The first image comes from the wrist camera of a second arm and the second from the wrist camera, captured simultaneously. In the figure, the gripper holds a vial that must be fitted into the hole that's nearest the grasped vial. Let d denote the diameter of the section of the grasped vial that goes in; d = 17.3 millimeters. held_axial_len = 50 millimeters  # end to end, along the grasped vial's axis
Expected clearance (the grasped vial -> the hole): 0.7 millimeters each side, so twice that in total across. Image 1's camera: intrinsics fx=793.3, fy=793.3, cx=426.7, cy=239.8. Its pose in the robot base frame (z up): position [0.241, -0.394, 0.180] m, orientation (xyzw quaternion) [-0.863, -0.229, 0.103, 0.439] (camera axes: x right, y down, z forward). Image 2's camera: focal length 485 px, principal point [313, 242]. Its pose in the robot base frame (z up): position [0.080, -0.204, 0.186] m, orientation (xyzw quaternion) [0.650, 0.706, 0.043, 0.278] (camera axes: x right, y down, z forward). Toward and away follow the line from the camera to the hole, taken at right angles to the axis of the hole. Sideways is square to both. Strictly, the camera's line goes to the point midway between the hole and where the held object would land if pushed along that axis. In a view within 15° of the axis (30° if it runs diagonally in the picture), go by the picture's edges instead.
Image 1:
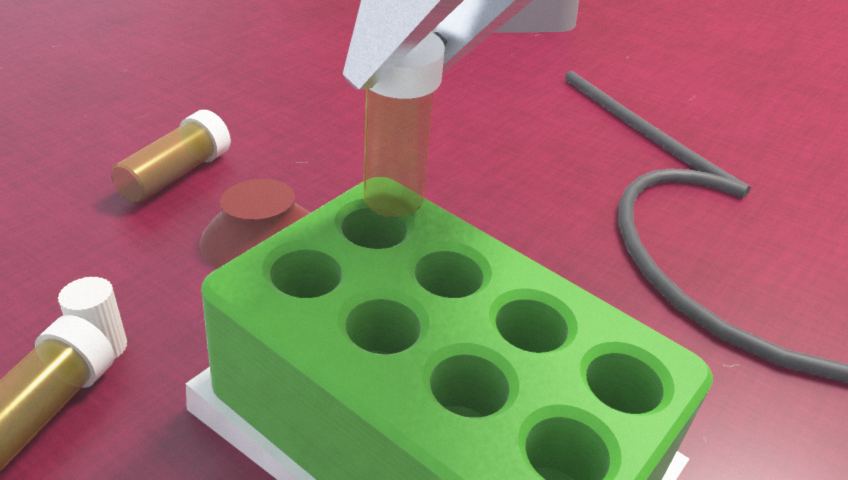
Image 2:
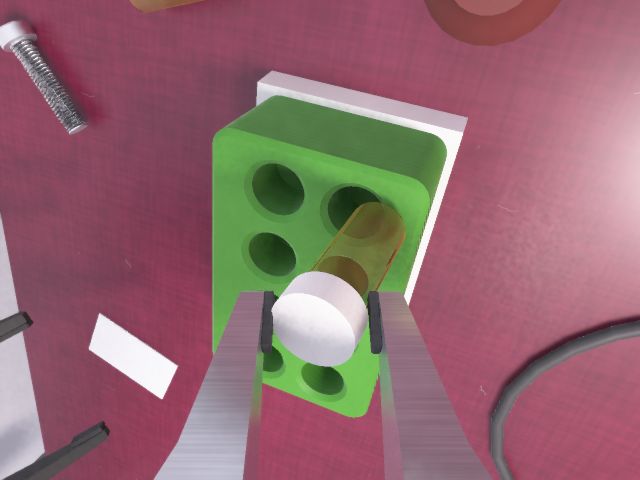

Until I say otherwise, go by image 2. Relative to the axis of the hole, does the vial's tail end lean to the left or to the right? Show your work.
Leading end at [378, 226]
30 mm back along its center line: [343, 281]
If it were straight, that would be at [350, 283]
The difference has a component of 6.5 px to the left
At about 3.93 px/mm, that's 6.5 / 3.93 = 1.7 mm
Its tail end leans asin(1.7 / 30) = 3° that way, so its leading end points to the right
Answer: left
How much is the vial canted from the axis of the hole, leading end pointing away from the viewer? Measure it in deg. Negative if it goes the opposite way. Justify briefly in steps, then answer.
If it were straight, the vial would be seen about 33° from end-on
It's seen about 34° from end-on
Its tail end leans 34 - 33 = 1° away from the viewer, so its leading end points toward the viewer
Answer: -1
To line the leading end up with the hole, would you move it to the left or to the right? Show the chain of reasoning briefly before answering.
Leading end at [378, 226], hole at [353, 216]
Gap along the axis ≈ 3.0 mm
Pushed straight in, it lands at [381, 221]
Its miss has a component of 26.5 px to the right
Scale that way ≈ 3.23 px/mm
Offset = 26.5 / 3.23 = 8.2 mm
Answer: left
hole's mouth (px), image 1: [375, 222]
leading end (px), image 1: [393, 199]
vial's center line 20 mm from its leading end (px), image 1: [396, 143]
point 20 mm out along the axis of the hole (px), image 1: [379, 164]
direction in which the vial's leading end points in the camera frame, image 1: [-0.08, 0.73, 0.68]
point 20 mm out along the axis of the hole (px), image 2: [333, 249]
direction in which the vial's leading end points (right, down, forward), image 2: [0.41, -0.50, 0.77]
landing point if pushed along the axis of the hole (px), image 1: [392, 207]
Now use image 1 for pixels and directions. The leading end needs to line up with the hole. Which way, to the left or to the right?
left
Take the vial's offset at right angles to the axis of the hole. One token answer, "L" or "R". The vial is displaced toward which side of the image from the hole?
R
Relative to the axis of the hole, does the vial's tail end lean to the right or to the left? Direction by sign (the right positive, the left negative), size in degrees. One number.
-2
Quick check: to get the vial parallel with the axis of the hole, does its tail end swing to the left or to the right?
right
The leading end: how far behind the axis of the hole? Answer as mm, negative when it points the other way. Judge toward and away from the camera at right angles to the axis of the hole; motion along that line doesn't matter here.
+7.5
